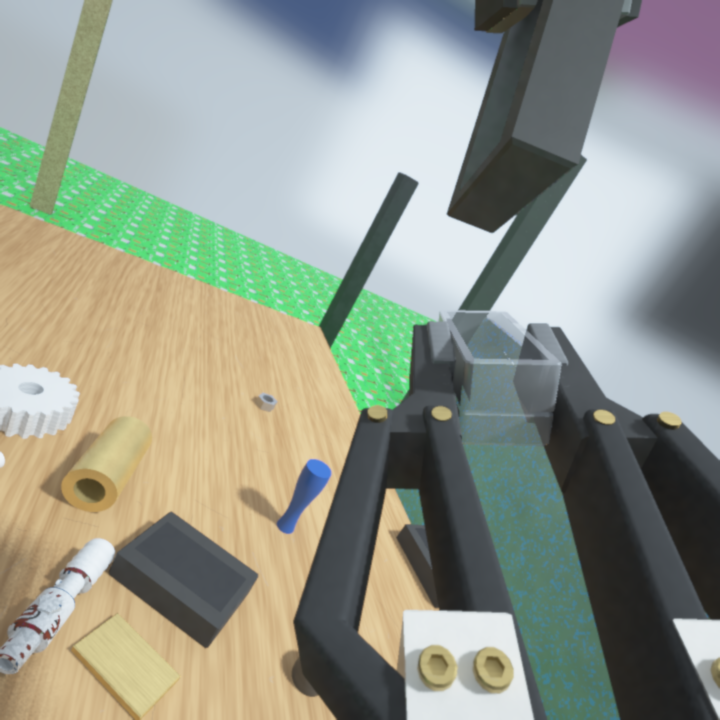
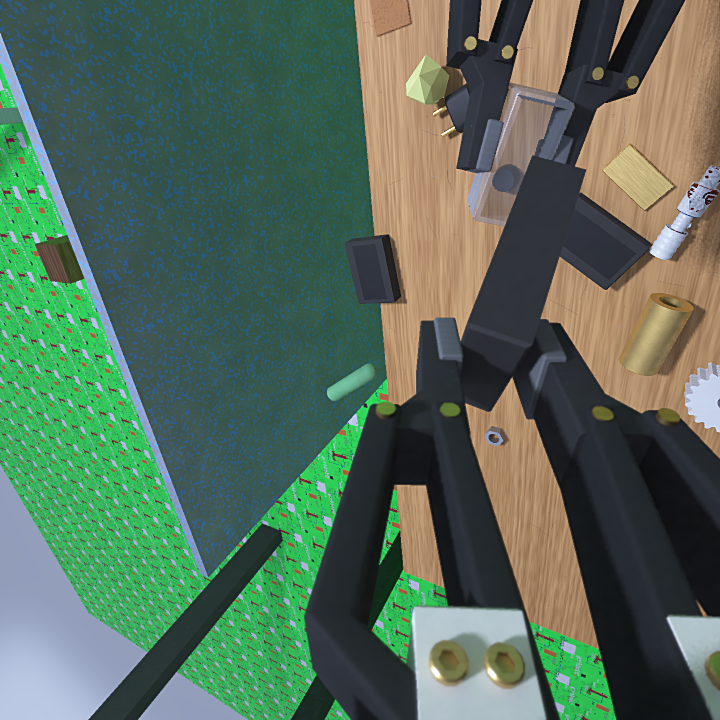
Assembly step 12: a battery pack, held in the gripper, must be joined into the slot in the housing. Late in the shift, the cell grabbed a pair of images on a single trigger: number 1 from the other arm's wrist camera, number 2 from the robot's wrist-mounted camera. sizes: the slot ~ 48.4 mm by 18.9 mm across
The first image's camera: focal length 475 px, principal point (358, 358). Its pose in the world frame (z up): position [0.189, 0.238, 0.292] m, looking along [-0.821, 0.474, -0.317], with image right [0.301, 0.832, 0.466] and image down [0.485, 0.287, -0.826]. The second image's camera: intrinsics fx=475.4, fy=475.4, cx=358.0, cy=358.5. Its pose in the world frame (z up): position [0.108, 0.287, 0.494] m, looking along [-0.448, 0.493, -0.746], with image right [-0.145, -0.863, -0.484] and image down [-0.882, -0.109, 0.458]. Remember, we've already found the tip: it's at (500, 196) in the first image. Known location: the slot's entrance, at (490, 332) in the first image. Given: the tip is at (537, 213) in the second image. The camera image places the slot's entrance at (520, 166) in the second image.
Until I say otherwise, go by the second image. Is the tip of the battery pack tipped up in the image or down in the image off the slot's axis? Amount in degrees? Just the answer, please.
23° up
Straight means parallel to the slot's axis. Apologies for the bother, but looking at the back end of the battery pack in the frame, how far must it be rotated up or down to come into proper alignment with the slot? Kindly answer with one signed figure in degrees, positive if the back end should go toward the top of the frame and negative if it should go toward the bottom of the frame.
+23°
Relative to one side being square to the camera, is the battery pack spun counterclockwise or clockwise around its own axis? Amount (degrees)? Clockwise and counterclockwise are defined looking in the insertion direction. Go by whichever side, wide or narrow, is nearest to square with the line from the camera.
3° clockwise
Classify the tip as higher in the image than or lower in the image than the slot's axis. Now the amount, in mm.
6.1 mm lower
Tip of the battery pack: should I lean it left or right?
Left.
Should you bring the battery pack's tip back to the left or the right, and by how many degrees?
The left, 22°
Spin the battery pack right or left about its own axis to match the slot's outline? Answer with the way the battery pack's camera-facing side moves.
Right
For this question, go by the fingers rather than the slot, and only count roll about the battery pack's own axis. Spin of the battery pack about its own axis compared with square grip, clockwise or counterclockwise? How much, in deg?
0°
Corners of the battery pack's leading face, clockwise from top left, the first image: (512, 144), (570, 168), (491, 233), (448, 217)
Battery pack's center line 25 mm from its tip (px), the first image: (523, 119)
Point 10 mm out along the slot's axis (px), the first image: (493, 299)
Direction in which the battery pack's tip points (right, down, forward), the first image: [-0.31, 0.94, -0.13]
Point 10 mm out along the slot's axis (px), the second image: (526, 173)
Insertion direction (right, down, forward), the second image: [0.04, -0.61, 0.79]
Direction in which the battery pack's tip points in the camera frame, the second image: [0.40, -0.81, 0.42]
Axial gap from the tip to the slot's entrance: 38.4 mm
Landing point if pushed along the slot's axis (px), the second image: (514, 181)
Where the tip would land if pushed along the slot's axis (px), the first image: (486, 326)
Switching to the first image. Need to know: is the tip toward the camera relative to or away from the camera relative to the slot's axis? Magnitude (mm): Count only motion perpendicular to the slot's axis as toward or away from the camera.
6.2 mm away
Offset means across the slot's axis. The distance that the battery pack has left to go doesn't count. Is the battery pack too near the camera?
No
